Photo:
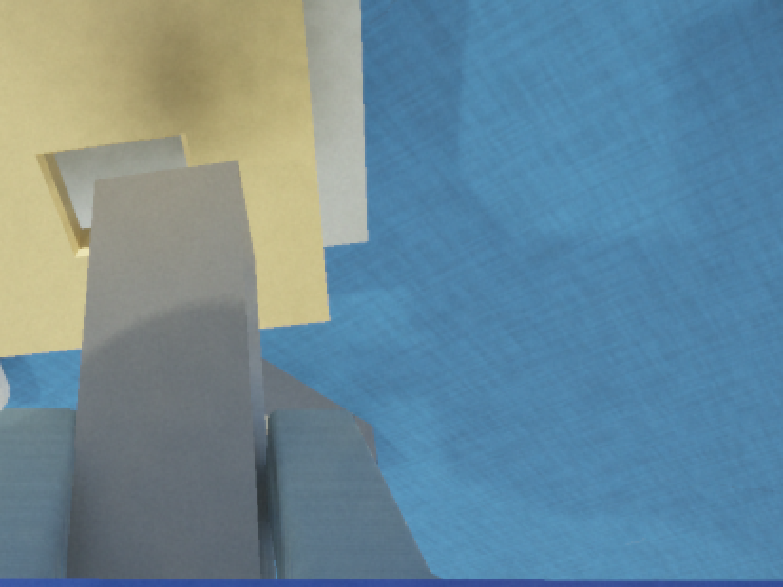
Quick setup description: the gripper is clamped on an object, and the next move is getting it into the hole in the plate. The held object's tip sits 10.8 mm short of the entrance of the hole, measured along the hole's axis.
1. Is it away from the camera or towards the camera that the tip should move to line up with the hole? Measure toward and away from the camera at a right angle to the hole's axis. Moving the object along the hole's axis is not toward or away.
Away
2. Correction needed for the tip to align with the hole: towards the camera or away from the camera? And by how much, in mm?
Away, 7 mm
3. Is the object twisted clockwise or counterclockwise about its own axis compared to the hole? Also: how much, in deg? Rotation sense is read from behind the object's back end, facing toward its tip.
0 deg
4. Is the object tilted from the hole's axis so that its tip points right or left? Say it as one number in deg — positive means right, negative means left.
0
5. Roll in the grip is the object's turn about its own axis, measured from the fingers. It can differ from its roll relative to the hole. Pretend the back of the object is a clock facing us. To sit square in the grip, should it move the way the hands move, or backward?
It should move the way the hands move, 11°.
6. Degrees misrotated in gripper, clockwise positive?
-11°
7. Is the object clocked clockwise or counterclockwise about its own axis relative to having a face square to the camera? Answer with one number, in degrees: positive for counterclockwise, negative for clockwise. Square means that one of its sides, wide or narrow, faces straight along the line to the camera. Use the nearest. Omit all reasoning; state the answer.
10
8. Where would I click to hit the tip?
(178, 221)
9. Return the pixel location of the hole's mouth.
(126, 199)
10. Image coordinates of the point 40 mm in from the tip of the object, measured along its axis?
(178, 539)
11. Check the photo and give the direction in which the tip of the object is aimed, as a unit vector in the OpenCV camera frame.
[0.00, -0.80, 0.60]
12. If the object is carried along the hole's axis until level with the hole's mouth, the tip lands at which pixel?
(178, 158)
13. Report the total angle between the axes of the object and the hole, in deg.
0 deg
